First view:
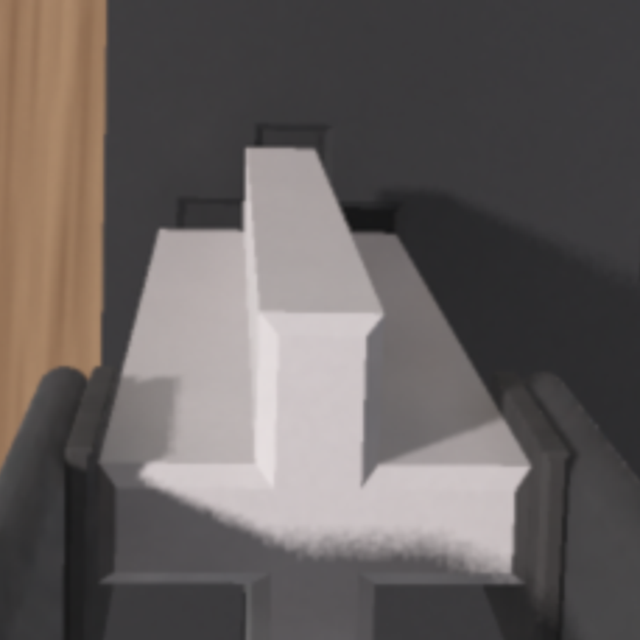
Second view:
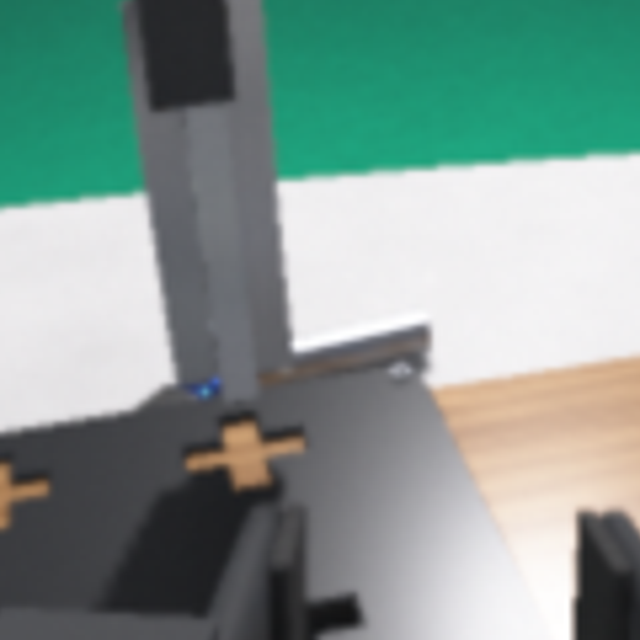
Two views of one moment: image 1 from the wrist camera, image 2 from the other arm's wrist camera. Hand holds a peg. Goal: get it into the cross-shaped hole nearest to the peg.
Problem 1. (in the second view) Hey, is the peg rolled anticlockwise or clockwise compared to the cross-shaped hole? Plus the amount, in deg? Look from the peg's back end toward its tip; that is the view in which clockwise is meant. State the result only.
0 degrees
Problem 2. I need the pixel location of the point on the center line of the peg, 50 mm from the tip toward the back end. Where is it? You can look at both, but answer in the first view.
[293, 372]
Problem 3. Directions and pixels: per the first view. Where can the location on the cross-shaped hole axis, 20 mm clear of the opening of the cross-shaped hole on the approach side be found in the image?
[297, 268]
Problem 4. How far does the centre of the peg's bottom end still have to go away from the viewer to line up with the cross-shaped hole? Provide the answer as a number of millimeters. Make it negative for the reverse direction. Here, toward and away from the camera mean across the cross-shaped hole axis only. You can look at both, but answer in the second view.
-2
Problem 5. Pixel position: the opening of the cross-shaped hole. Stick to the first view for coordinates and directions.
[291, 238]
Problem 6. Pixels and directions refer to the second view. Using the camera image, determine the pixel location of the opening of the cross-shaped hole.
[244, 447]
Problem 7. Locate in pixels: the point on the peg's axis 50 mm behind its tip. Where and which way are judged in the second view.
[208, 170]
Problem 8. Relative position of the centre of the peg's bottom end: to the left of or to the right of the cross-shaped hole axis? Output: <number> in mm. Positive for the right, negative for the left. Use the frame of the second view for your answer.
0
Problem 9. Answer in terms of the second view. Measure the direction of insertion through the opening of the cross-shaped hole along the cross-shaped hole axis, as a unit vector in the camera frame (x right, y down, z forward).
[0.02, 0.86, 0.51]
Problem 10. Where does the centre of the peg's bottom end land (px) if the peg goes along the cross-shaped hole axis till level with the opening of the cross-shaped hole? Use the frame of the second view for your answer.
[244, 440]
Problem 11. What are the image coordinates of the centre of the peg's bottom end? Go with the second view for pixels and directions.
[234, 371]
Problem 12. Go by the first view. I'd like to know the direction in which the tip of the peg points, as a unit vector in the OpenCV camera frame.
[-0.07, -0.11, 0.99]
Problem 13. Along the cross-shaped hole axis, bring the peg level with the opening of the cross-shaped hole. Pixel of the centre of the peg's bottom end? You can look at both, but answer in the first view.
[272, 234]
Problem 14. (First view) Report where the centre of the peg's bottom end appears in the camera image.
[277, 263]
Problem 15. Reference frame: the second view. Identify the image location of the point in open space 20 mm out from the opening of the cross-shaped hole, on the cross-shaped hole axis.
[233, 375]
